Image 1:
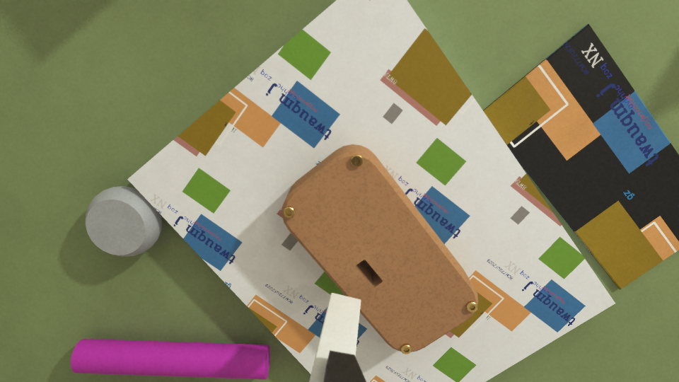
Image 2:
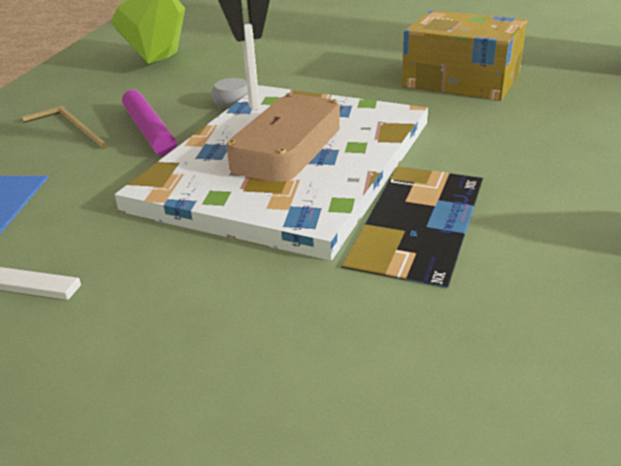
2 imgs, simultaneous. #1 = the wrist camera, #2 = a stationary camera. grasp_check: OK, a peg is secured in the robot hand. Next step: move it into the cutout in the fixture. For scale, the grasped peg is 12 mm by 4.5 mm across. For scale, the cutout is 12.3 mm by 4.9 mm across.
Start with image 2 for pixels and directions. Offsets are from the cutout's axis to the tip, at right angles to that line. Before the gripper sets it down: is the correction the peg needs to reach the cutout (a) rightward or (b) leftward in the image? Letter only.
a
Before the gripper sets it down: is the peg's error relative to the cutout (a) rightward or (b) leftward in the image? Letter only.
b
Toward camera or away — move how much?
5.8 mm toward the camera.
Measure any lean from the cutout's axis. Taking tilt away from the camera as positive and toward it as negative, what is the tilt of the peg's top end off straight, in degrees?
+5°
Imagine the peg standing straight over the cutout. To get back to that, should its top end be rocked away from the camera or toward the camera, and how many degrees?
Toward the camera, 5 degrees.
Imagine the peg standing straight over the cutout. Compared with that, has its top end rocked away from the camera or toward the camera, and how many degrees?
Away from the camera, 5 degrees.
